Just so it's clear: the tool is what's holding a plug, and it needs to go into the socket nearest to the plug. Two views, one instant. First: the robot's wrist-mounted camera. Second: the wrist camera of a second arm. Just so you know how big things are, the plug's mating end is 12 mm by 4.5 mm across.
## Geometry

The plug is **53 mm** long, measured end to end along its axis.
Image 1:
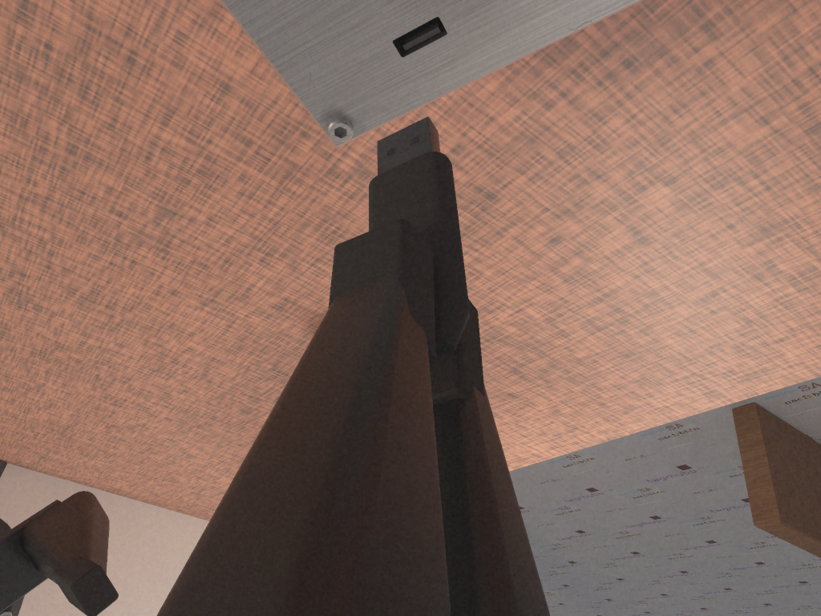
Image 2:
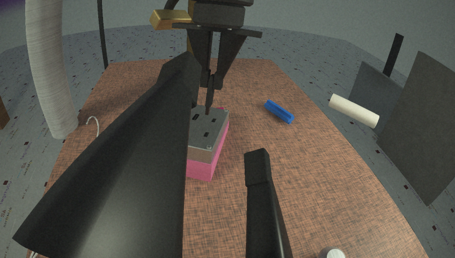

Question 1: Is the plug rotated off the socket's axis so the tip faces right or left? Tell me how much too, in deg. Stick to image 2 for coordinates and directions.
2° left
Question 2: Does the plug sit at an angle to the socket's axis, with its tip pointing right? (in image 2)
no
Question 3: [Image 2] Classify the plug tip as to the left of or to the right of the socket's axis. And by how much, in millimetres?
0 mm
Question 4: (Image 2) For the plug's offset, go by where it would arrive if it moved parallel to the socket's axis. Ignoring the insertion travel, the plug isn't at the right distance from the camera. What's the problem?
It's too close to the camera.
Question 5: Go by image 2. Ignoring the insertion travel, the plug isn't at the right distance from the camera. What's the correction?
Move it farther from the camera.
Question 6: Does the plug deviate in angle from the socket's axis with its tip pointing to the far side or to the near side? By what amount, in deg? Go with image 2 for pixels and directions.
1° to the near side
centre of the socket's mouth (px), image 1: x=419, y=37
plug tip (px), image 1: x=407, y=136
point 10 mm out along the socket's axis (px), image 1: x=420, y=60
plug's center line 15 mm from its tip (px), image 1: x=410, y=186
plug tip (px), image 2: x=207, y=113
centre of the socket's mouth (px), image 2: x=206, y=134
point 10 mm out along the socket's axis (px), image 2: x=206, y=128
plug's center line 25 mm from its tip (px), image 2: x=210, y=95
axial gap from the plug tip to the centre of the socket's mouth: 35 mm
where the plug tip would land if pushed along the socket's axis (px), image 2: x=205, y=135
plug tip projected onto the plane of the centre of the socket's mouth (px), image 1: x=407, y=45
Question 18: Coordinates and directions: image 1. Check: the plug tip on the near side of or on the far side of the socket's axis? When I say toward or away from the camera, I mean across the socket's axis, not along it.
far side
